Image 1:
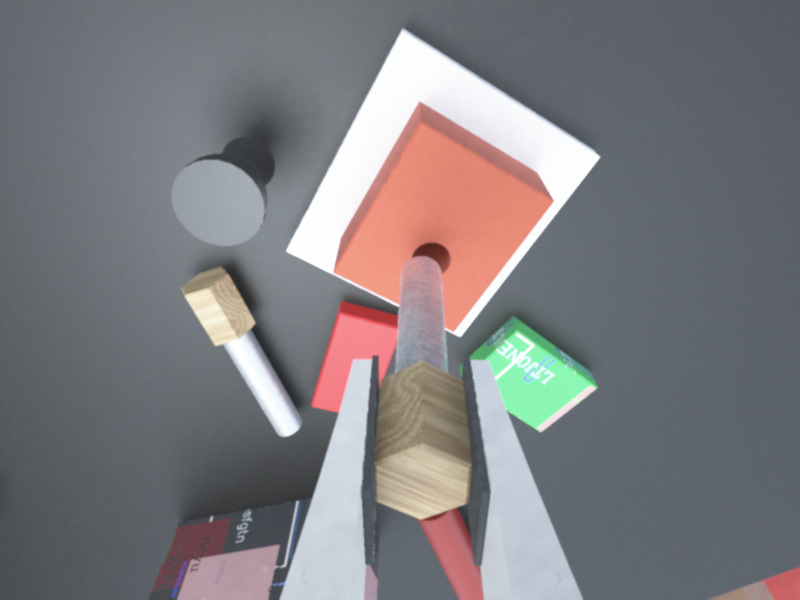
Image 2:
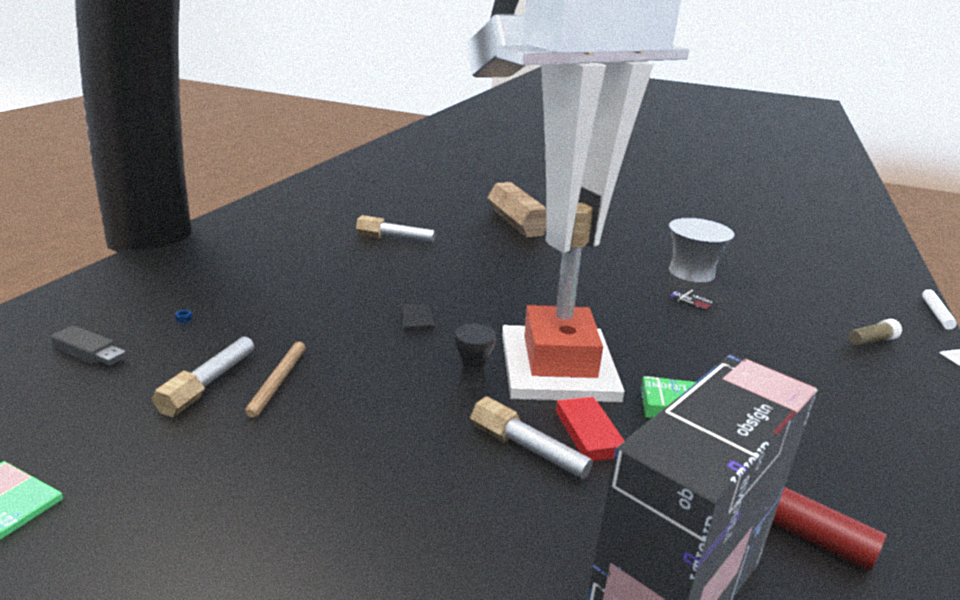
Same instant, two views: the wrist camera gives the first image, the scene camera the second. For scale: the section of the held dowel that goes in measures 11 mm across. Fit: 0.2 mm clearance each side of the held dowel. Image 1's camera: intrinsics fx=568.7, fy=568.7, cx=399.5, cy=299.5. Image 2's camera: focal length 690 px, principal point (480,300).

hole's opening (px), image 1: (431,260)
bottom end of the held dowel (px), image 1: (421,274)
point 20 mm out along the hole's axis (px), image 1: (434,296)
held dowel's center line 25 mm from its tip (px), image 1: (421,326)
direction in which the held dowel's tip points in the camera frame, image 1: [0.03, -0.52, 0.85]
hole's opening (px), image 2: (567,329)
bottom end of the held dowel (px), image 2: (564,315)
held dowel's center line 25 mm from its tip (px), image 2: (568,279)
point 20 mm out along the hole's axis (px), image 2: (571,301)
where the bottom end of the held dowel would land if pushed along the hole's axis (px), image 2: (562,330)
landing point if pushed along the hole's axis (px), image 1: (420,256)

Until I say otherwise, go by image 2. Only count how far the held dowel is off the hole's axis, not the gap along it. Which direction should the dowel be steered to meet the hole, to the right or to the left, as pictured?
It should be steered to the right.

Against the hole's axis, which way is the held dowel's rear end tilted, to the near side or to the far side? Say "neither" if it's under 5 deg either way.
neither

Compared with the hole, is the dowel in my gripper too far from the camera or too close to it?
It's too close to the camera.

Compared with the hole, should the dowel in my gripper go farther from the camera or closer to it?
It should go farther from the camera.

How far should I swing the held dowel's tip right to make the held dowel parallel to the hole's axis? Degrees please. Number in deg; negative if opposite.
-1

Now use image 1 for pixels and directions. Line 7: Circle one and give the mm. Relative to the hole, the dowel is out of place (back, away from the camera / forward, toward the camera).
Forward, toward the camera, 1 mm

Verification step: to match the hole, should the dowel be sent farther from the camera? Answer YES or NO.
YES
